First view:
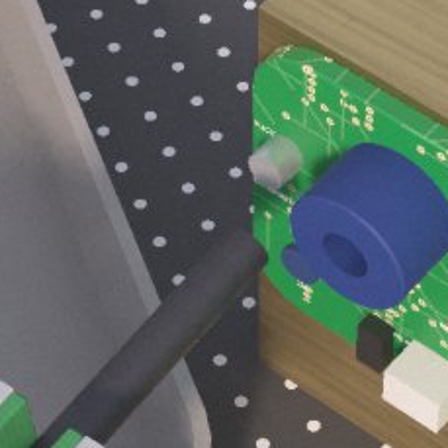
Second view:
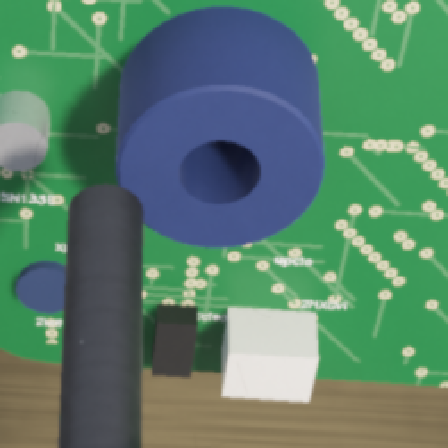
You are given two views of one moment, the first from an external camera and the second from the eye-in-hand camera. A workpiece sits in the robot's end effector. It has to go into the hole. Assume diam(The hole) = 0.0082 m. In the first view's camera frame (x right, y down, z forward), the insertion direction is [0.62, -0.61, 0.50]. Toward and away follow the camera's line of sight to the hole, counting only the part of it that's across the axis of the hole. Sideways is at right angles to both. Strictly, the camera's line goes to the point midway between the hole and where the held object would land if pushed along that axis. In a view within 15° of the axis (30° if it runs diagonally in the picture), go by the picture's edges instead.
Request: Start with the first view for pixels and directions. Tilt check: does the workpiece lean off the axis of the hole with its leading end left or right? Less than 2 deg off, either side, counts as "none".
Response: Left

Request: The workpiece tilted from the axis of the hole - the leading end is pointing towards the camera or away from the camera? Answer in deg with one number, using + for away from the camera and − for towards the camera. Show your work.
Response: Leading end at [248, 246]
30 mm back along its center line: [116, 391]
If it were straight, that would be at [111, 381]
The difference has a component of 4.9 px away from the camera
At about 2.94 px/mm, that's 4.9 / 2.94 = 1.7 mm
Its back end leans asin(1.7 / 30) = 3° that way, so its leading end points towards the camera
=> -3
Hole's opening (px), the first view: [344, 255]
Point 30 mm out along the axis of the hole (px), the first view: [212, 390]
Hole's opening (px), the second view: [219, 173]
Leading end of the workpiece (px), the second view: [105, 211]
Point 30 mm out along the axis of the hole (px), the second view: [222, 392]
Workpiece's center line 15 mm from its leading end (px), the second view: [102, 329]
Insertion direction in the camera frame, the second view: [0.05, -0.79, 0.61]
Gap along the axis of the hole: 8.0 mm
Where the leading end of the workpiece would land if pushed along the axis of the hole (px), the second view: [108, 158]
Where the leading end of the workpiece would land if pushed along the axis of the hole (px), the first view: [283, 212]

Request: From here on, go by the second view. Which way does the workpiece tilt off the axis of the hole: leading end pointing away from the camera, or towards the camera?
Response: Towards
